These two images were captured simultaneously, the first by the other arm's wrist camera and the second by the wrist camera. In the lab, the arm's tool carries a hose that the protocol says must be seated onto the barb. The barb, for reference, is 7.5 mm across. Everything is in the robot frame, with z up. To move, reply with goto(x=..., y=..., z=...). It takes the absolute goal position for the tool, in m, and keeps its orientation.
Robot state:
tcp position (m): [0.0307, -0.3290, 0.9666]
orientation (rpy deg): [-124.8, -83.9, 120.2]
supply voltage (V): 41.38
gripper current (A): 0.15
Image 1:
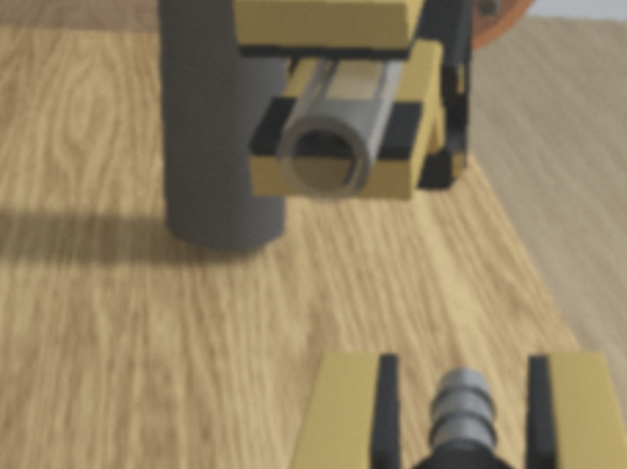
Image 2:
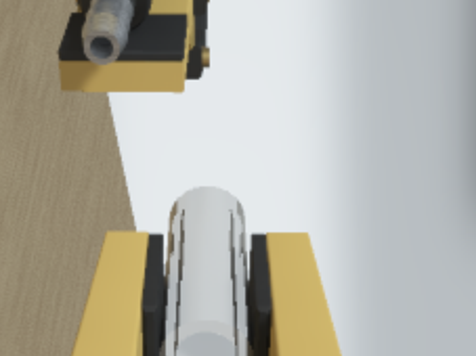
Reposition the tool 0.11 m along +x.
goto(x=0.1407, y=-0.3290, z=0.9666)
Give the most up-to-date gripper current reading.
0.15 A
